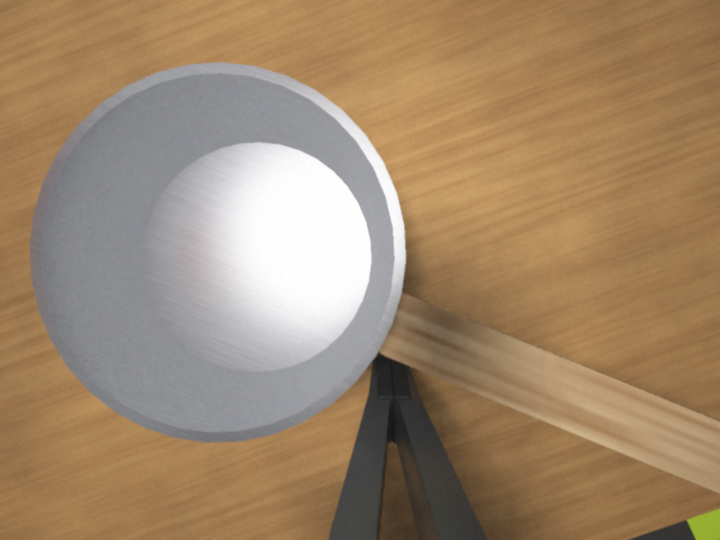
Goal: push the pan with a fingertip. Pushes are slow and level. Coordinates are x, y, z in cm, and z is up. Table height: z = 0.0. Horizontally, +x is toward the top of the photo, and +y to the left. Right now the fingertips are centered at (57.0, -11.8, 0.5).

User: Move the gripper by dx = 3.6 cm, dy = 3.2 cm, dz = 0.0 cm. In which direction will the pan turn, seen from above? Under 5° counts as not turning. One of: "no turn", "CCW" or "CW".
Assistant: no turn

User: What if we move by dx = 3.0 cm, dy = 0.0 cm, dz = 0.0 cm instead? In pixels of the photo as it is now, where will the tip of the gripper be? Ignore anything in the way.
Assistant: (389, 310)

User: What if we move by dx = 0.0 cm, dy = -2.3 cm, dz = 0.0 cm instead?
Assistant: (441, 378)

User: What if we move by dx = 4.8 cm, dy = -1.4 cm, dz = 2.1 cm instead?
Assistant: (431, 270)
